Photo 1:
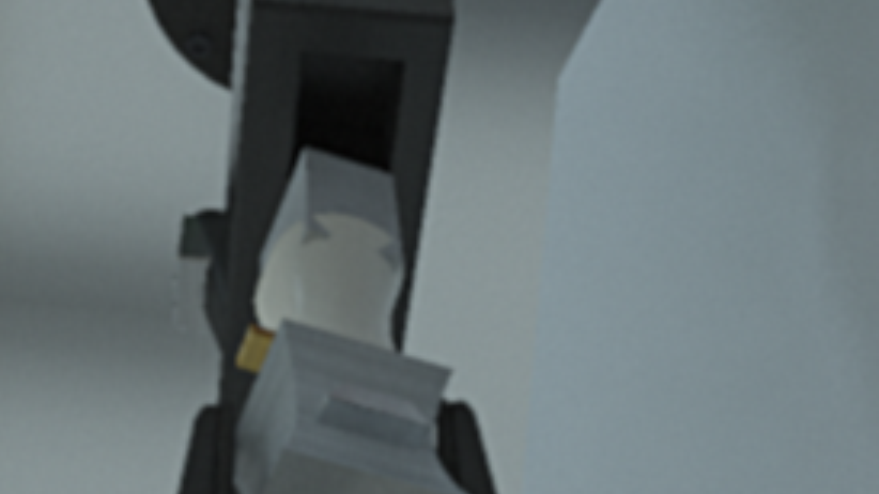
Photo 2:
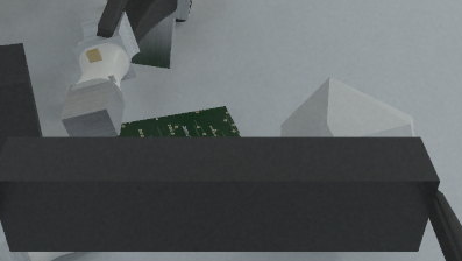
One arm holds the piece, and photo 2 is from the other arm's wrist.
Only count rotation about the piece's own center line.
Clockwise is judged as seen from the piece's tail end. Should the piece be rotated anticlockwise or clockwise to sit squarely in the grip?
anticlockwise
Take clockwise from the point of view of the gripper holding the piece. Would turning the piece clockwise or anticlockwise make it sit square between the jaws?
anticlockwise
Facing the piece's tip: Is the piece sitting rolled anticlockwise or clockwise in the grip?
anticlockwise
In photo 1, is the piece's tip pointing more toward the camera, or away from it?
away
